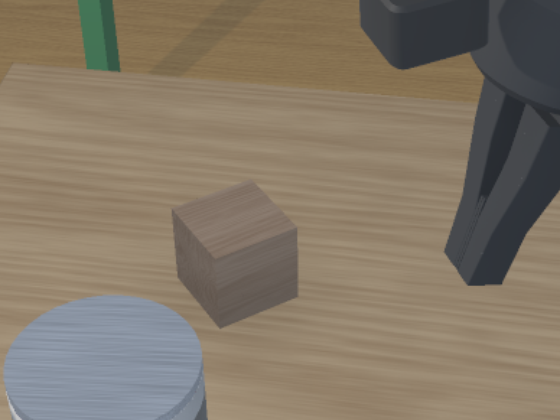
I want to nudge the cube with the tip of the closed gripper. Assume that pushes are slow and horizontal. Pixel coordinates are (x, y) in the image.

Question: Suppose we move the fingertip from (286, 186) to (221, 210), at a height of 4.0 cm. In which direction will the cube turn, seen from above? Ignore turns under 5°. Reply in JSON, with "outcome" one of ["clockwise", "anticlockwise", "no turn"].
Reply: {"outcome": "anticlockwise"}
